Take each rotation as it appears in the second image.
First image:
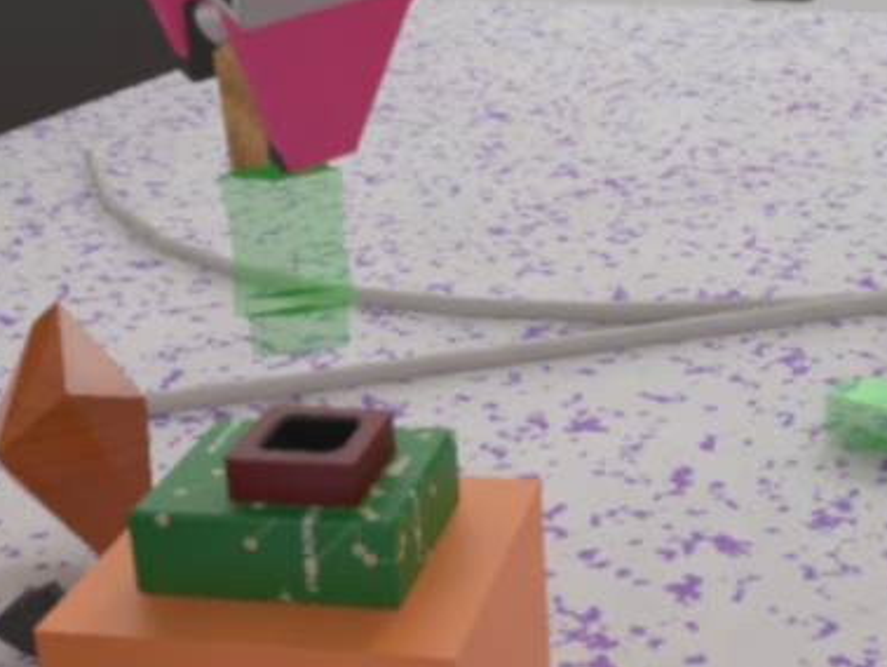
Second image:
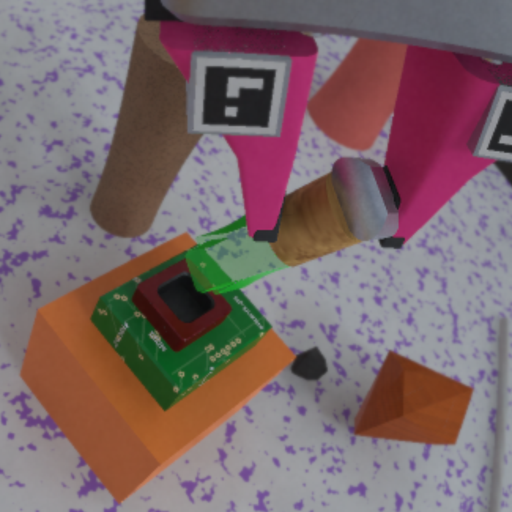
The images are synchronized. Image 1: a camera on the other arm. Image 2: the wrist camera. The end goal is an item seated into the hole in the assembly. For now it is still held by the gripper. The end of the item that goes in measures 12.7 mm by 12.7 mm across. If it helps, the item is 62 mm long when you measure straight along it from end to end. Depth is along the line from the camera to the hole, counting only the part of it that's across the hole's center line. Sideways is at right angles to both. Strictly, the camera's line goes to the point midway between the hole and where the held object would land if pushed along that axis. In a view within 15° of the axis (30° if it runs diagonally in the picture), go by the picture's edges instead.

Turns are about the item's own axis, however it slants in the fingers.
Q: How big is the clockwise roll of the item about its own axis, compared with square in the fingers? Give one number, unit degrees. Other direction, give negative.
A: -25
